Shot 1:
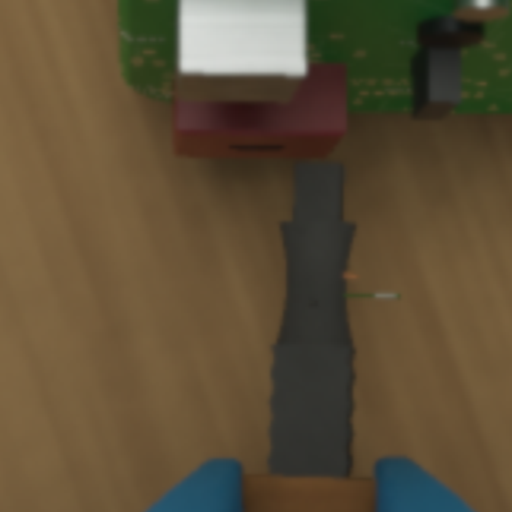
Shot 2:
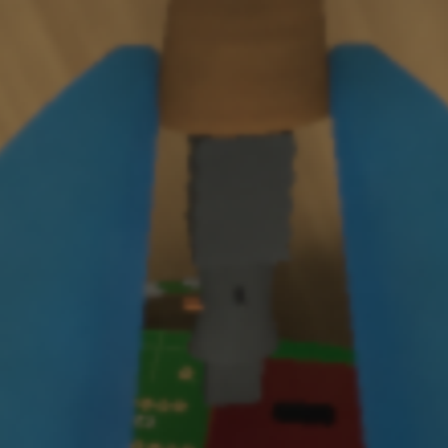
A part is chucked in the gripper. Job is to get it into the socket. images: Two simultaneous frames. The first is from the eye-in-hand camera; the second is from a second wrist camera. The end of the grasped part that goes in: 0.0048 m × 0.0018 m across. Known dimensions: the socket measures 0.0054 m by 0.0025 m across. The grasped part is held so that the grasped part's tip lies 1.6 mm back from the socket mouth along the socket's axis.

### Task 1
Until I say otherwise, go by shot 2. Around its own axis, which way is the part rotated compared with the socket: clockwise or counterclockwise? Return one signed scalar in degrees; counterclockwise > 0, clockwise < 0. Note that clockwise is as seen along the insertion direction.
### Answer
14
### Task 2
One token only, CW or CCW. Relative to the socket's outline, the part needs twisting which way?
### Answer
CW
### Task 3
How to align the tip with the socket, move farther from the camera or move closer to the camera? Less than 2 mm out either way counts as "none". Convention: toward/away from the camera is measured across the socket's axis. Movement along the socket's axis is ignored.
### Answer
none
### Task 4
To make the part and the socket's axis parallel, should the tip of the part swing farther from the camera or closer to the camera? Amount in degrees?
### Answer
1° closer
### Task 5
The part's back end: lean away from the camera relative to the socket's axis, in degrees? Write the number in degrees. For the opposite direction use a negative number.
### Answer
-1
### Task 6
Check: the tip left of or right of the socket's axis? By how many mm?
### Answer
6.1 mm left
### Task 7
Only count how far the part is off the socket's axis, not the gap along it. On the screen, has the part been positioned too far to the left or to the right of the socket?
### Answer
It has been positioned too far to the left.
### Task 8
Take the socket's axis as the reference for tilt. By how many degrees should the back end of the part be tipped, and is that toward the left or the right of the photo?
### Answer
2°, toward the left.
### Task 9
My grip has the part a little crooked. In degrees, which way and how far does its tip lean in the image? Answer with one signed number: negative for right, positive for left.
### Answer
2°
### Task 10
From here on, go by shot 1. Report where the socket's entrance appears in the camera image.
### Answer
[256, 147]
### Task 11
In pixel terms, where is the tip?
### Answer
[319, 164]
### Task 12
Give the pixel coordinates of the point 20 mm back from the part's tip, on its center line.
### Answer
[313, 370]
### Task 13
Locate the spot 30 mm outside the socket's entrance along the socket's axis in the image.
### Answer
[259, 458]
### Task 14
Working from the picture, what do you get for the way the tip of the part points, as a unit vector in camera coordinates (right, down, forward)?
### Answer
[0.03, -1.00, 0.08]
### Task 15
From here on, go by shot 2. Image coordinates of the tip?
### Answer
[231, 395]
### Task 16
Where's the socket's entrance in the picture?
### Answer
[304, 413]
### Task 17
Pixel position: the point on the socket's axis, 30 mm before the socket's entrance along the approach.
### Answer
[307, 128]
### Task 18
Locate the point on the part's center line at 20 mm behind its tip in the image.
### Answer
[238, 215]
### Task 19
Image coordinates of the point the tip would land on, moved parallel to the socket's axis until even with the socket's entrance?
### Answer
[231, 409]
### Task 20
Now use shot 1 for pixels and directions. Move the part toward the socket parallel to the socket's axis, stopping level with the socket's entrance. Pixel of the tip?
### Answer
[319, 147]
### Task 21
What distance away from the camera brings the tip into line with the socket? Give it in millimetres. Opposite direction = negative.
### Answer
-0.4
